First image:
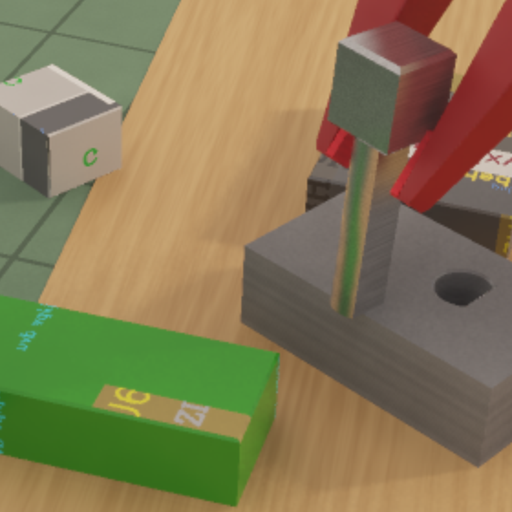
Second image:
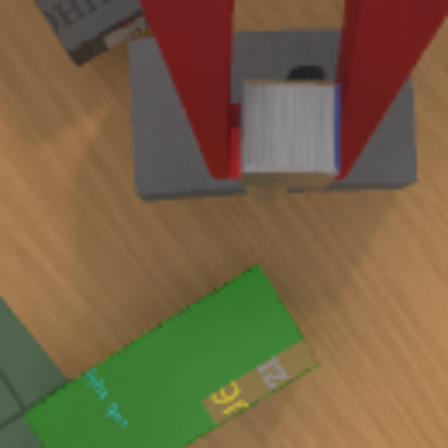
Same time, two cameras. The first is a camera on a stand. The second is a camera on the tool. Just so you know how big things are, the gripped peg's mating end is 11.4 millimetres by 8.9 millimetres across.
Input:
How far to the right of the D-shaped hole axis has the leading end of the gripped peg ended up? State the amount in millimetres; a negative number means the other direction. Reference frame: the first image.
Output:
-21.9

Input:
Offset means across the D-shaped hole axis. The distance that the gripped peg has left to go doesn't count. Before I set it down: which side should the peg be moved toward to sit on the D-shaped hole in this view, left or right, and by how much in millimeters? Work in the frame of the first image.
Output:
Right, 21.9 millimeters

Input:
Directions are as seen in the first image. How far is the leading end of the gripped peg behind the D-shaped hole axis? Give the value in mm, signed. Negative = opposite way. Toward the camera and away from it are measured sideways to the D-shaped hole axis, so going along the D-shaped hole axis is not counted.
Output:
-11.4

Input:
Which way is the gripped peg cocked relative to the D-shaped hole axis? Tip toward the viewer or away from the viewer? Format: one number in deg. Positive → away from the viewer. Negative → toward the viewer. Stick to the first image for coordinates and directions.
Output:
-1

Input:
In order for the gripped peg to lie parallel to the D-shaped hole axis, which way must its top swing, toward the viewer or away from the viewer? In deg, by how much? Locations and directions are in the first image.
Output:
toward, 1°
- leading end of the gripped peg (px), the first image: (356, 303)
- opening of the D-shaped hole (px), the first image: (464, 287)
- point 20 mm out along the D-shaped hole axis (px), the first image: (476, 208)
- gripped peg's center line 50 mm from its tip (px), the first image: (391, 88)
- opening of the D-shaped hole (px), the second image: (310, 89)
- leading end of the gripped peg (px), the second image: (267, 180)
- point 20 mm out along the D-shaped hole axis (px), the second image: (319, 69)
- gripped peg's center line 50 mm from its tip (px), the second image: (286, 136)
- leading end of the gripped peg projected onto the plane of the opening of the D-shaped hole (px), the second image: (267, 180)
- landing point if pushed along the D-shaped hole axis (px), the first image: (356, 305)
